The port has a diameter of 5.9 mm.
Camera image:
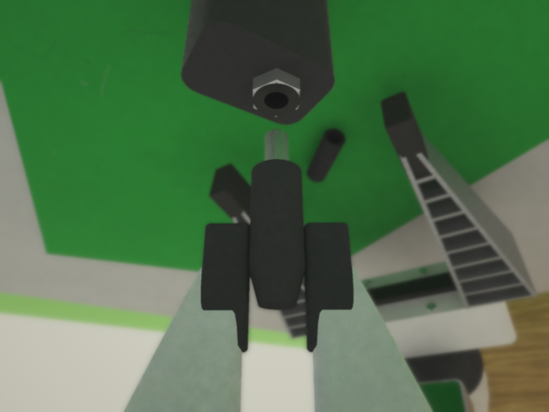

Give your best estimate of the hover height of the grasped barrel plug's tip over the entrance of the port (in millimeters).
7.9
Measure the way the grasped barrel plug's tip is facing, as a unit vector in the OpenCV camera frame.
[0.00, -0.89, 0.45]
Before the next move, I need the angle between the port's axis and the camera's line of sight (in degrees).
48
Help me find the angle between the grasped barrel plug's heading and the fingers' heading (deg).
0
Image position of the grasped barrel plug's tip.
[276, 134]
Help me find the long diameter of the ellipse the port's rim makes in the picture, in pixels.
24
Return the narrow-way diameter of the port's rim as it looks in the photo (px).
17
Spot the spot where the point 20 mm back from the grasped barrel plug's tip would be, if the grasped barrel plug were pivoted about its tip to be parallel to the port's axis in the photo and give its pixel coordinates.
[276, 208]
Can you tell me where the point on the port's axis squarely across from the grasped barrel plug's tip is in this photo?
[276, 126]
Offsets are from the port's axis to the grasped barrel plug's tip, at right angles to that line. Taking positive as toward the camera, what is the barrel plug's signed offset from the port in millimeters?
-2.8 mm
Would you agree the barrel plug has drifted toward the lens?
No
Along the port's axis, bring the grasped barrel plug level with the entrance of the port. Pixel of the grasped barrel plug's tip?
[276, 108]
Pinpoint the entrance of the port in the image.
[276, 100]
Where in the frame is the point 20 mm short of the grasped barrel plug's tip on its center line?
[276, 208]
